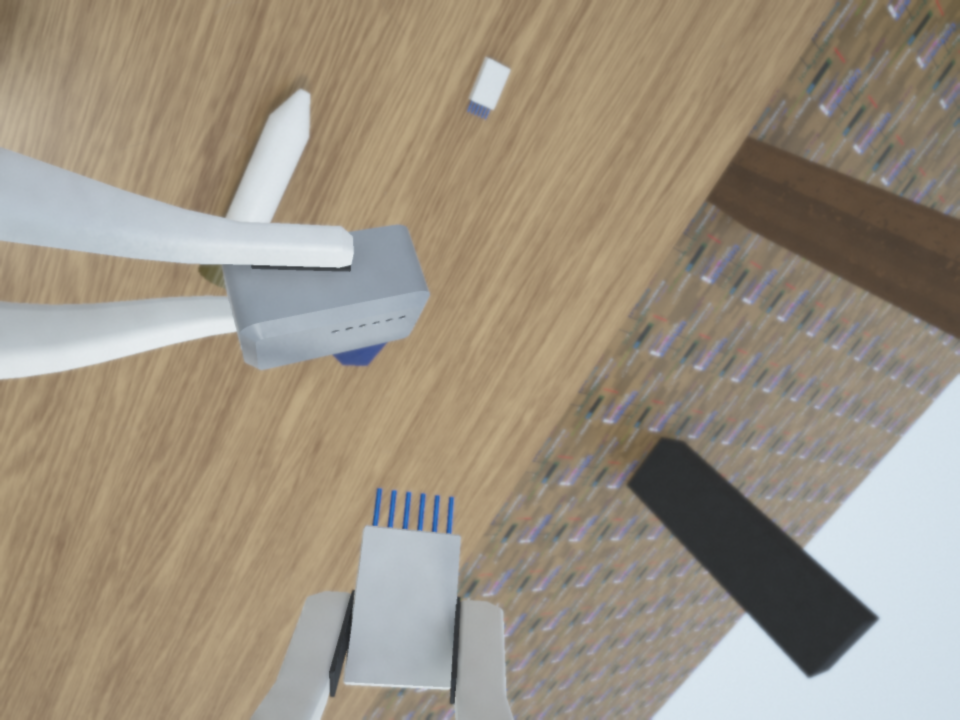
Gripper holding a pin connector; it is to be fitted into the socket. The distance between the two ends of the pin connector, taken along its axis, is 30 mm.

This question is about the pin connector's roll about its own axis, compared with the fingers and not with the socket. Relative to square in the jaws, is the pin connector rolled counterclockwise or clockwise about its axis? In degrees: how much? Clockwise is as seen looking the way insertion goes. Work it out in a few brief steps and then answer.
Across its leading end, its midline runs from (377, 488) to (453, 497)
Square in the fingers, that would run from (377, 490) to (454, 495)
So it's rolled about 12° clockwise
Answer: clockwise, 12°

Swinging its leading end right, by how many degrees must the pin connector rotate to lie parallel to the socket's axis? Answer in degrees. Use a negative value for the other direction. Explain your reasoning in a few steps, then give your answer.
Leading end at (416, 493)
20 mm back along its center line: (403, 616)
If it were straight, that would be at (451, 608)
The difference has a component of 47.6 px left
At about 6.23 px/mm, that's 47.6 / 6.23 = 7.6 mm
Its tail end leans asin(7.6 / 20) = 22° that way, so its leading end points right
Answer: -22

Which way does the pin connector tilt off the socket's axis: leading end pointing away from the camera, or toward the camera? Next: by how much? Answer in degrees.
away, 11°

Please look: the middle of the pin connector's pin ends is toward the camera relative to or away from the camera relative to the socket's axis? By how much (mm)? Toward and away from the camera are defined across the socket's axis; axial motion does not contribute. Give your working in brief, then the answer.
Leading end at (416, 493), socket at (369, 324)
Gap along the axis ≈ 31.6 mm
Pushed straight in, it lands at (365, 328)
Its miss has a component of 2.5 px away from the camera
Scale that way ≈ 1.79 px/mm
Offset = 2.5 / 1.79 = 1.4 mm
Answer: away, 1.4 mm

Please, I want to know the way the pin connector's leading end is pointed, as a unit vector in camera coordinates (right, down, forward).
[0.06, -0.90, 0.43]

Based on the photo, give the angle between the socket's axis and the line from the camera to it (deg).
71°

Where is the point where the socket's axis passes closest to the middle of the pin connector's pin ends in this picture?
(421, 490)

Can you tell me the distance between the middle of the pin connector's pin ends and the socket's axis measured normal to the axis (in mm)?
1.7 mm
